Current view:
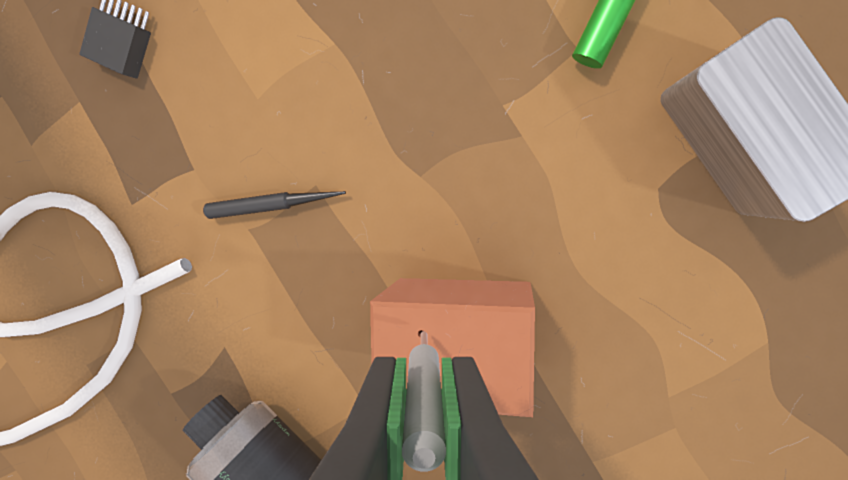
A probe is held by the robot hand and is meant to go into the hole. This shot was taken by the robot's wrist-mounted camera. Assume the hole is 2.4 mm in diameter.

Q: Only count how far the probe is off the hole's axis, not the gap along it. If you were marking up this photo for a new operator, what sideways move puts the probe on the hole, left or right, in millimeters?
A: Left, 2 mm

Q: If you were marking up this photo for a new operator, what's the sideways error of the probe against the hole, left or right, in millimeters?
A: Right, 2 mm

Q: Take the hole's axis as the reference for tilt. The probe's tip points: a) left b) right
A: a

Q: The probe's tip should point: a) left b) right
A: b

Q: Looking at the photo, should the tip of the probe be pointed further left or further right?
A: It should be pointed further right.

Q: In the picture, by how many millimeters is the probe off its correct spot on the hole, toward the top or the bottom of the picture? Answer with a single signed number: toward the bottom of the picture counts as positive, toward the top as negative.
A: -2 mm

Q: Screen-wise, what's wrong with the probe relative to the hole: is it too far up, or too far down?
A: It's too far up on the screen.

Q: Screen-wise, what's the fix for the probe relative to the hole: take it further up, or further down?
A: Take it further down on the screen.

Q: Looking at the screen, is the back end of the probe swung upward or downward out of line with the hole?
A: downward
